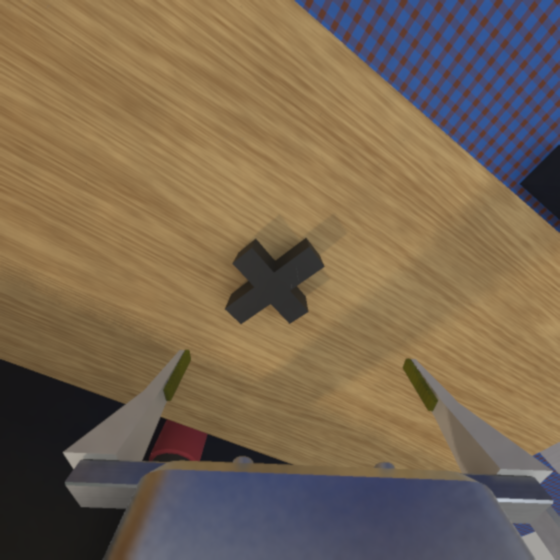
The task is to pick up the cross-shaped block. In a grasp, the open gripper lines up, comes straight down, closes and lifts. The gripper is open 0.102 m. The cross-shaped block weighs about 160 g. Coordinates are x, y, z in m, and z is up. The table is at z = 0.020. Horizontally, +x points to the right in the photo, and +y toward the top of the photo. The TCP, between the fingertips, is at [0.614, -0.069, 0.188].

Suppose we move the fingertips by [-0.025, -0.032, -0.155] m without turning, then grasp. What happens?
It's held firmly, and lifts cleanly.

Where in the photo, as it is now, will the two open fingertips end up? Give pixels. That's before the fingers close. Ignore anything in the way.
[223, 277] and [312, 280]

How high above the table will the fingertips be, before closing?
0.012 m

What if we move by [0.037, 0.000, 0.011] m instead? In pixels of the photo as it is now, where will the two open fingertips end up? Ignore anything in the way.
[267, 372] and [501, 382]

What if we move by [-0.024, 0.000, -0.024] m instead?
[164, 323] and [341, 330]

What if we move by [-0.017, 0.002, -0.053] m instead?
[193, 295] and [342, 301]

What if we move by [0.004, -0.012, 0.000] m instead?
[202, 372] and [405, 380]
